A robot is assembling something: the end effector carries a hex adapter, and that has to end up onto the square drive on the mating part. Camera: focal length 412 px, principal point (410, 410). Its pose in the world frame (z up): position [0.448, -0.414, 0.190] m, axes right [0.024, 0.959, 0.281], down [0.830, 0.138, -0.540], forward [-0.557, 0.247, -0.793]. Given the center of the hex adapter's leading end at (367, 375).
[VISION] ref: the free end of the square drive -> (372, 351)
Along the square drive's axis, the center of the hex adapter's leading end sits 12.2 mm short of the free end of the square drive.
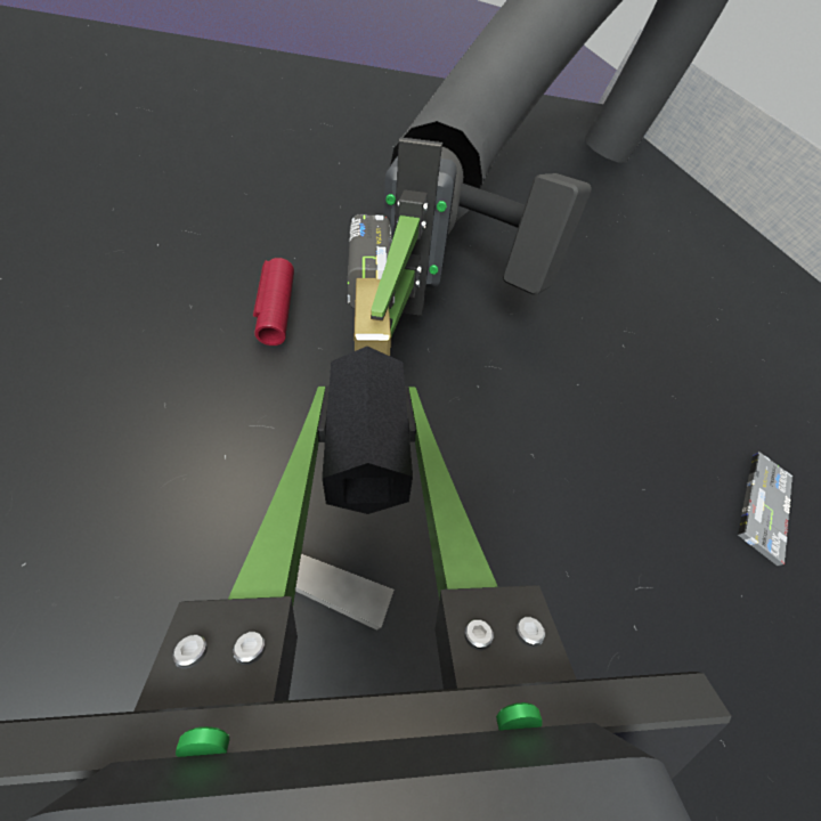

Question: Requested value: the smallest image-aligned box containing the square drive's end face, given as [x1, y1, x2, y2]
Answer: [357, 338, 388, 363]
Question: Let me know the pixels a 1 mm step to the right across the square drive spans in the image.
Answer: 2.8
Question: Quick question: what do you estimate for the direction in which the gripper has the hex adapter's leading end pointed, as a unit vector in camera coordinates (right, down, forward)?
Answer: [-0.07, -0.75, 0.65]
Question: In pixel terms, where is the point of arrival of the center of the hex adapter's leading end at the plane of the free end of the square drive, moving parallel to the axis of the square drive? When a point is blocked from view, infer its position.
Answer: (367, 353)
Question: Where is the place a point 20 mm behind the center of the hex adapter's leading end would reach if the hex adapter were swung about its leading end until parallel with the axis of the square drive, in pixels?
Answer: (367, 419)
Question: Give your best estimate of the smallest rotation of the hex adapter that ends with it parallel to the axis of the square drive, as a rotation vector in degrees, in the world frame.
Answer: [0, -2, -1]
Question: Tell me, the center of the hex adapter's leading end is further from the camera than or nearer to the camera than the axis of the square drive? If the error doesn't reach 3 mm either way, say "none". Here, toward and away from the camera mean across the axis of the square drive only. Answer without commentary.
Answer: none
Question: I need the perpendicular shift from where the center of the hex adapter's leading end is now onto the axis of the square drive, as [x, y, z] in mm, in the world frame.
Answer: [-0.2, 1.7, 1.2]
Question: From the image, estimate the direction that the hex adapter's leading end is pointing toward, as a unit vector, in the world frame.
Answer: [-0.99, -0.01, -0.13]
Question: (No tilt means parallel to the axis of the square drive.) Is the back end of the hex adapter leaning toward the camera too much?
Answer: No
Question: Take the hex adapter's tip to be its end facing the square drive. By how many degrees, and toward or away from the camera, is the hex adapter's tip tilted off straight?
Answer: 3 degrees, toward the camera.
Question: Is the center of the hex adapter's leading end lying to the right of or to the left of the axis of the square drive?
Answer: Left
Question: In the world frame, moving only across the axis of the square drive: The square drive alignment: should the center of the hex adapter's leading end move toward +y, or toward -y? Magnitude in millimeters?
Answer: +y, 1.7 mm
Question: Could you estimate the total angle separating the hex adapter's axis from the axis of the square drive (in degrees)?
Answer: 3°
